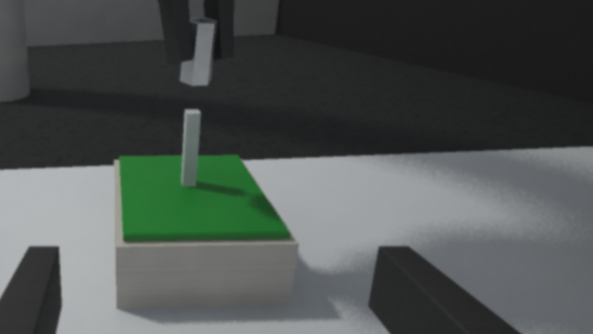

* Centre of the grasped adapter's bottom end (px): (195, 81)
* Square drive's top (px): (192, 111)
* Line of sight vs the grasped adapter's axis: 72°
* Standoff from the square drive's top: 1.50 cm
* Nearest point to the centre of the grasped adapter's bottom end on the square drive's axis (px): (194, 79)
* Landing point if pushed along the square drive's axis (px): (193, 113)
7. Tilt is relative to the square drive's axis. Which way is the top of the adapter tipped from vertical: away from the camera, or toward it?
toward
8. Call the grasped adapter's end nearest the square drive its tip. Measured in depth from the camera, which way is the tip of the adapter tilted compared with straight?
Away from the camera
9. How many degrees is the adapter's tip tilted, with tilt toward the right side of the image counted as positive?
-2°
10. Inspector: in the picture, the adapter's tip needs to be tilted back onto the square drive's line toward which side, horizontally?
Right
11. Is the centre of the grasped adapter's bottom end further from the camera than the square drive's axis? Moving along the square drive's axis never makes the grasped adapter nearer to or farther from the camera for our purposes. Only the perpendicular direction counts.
No
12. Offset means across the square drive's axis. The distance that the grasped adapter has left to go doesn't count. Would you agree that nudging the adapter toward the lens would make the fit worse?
Yes
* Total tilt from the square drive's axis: 5°
